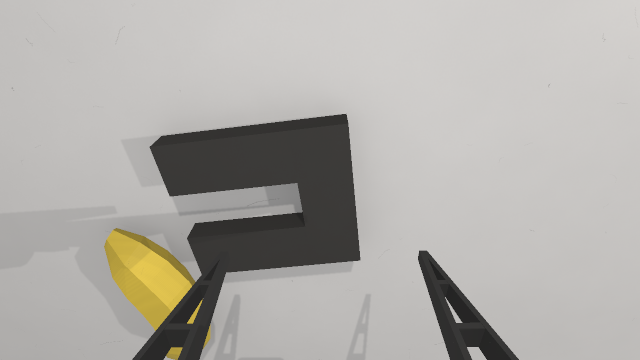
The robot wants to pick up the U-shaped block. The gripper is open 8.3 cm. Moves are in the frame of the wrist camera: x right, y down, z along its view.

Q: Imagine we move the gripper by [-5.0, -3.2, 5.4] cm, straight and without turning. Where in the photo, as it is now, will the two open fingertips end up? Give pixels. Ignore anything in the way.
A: [170, 182] and [308, 181]

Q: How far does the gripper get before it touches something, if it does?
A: About 4.7 cm
